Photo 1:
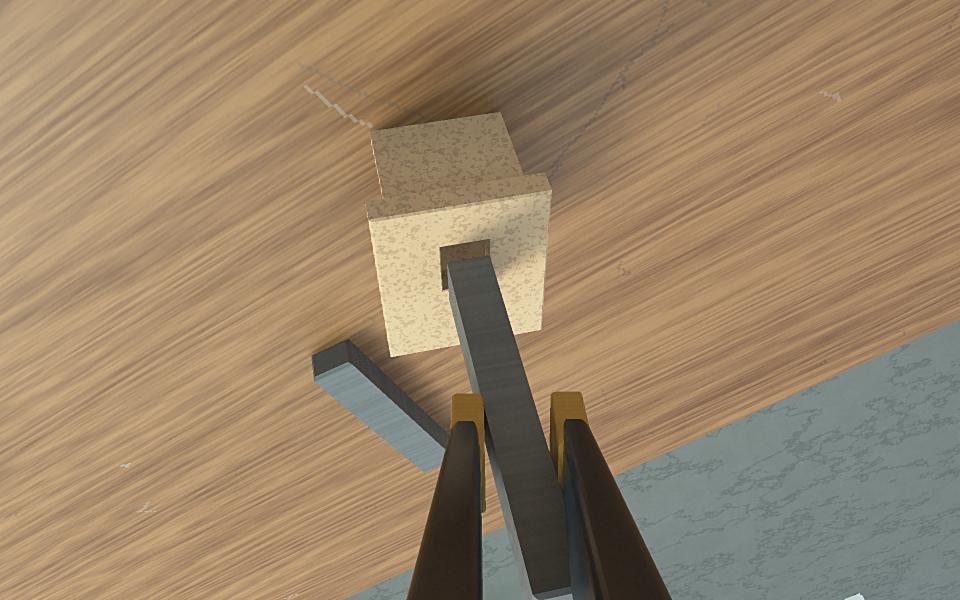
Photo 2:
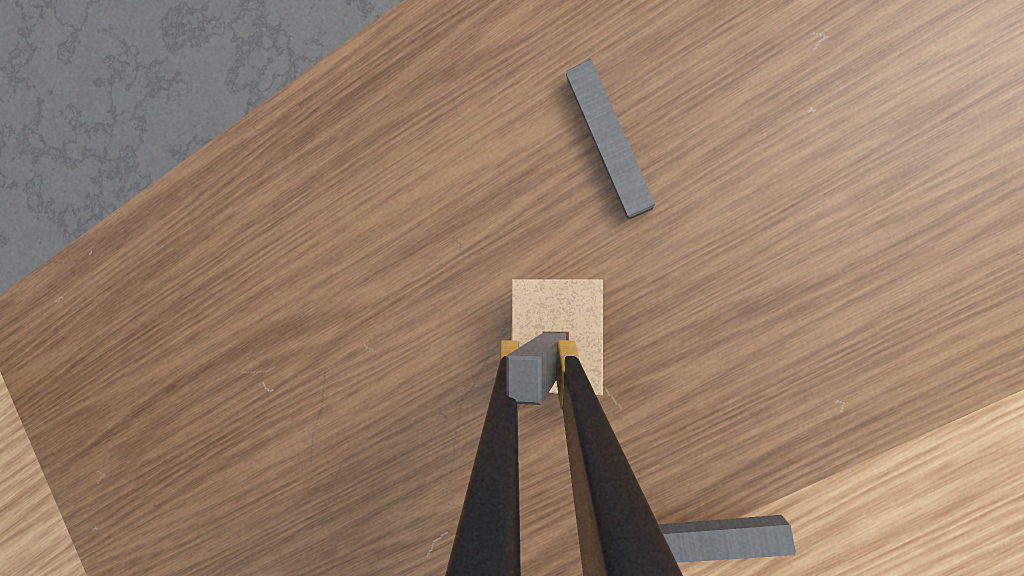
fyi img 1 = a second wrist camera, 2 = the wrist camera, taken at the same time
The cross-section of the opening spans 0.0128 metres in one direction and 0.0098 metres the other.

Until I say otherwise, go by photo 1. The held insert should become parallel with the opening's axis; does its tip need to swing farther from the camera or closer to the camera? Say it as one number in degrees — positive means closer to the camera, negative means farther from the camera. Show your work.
If it were straight, the held insert would be seen about 50° from end-on
It's seen about 50° from end-on
Its rear end leans 50 - 50 = 0°
Final answer: 0
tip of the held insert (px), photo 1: (468,275)
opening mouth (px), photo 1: (466,265)
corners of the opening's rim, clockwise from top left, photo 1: (440,247), (490,239), (490,282), (443,290)
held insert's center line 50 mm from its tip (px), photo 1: (532,506)
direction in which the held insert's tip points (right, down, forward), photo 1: [-0.21, -0.76, 0.62]
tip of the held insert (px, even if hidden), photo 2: (554,347)
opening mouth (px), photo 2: (555,349)
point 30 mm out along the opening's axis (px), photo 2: (544,360)
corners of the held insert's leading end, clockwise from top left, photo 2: (545,334), (564,334), (563,361), (545,361)
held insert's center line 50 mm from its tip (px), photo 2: (534,369)
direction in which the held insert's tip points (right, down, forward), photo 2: [0.20, 0.01, 0.98]
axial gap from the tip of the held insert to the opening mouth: 2.0 mm
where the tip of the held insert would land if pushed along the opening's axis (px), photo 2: (555,347)
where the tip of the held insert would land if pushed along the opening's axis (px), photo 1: (466,268)
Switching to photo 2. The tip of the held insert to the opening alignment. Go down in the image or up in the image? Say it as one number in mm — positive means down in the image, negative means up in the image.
0.7
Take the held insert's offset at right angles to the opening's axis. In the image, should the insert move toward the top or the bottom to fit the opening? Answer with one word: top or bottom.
bottom
